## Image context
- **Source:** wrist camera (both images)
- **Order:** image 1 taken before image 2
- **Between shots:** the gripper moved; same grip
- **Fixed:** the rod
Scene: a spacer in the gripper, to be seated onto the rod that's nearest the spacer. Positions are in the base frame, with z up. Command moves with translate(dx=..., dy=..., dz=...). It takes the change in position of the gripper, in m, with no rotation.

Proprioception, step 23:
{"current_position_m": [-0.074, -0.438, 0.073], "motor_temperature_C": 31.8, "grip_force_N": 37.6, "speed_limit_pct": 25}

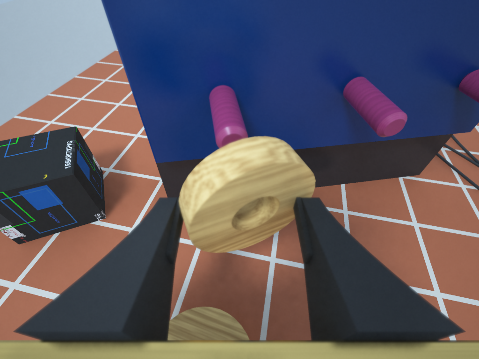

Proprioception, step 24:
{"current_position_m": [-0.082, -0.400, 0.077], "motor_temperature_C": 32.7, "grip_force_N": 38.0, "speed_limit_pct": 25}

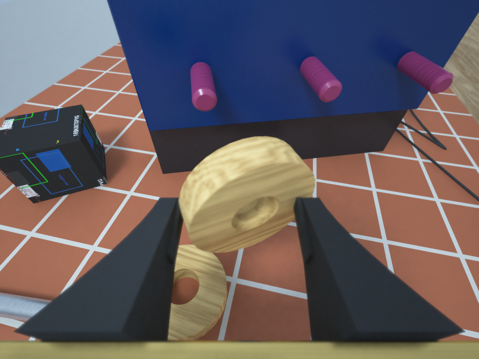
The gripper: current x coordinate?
-0.082

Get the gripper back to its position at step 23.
translate(dx=0.008, dy=-0.038, dz=-0.004)

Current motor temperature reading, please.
32.7 C

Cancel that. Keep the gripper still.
translate(dx=0.000, dy=0.000, dz=0.000)
